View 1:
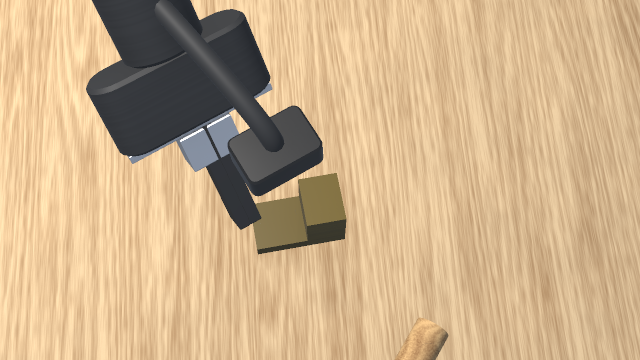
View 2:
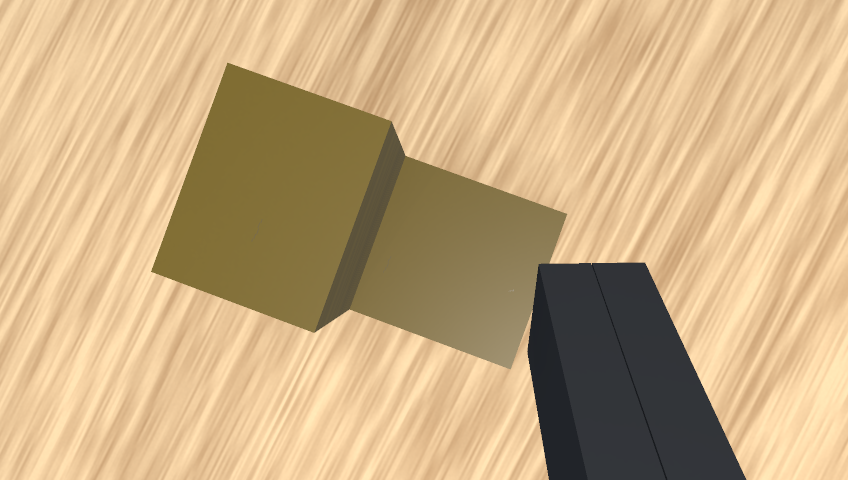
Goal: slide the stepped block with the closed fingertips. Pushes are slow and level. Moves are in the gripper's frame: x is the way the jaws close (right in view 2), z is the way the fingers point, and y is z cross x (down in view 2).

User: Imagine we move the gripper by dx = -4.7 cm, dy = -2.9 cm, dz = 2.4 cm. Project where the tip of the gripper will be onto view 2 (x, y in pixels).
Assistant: (335, 114)

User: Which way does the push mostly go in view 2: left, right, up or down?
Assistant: left

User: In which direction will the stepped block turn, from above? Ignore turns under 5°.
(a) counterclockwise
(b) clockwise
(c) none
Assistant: a
